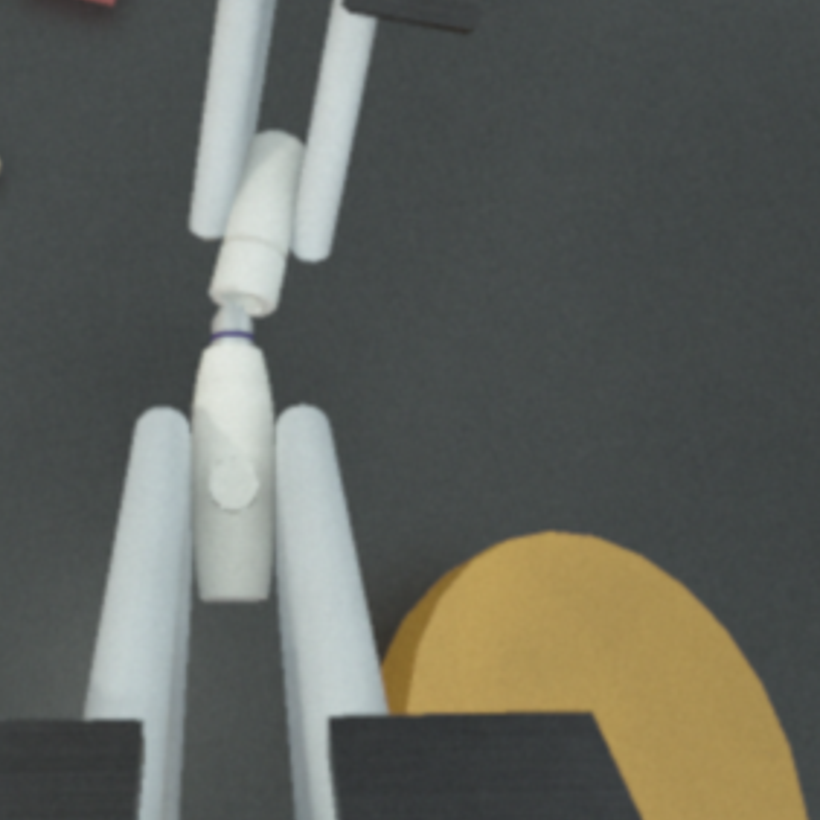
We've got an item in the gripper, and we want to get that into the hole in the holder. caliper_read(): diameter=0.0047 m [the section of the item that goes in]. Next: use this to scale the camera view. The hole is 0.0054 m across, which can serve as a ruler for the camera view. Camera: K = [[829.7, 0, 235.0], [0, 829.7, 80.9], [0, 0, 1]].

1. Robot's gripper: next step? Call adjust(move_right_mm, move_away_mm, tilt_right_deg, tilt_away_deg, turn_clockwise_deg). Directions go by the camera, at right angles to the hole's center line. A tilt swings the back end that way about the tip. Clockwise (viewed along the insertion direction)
adjust(1.1, 7.9, -14, 1, 0)
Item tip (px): x=232, y=306
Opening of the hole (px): x=242, y=302
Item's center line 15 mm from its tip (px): x=233, y=445
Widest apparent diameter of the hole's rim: 43 px
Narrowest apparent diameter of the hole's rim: 15 px
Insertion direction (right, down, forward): [0.23, -0.79, 0.57]
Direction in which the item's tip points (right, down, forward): [-0.01, -0.81, 0.58]
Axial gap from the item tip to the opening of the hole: 3.8 mm
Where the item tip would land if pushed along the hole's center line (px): x=239, y=276
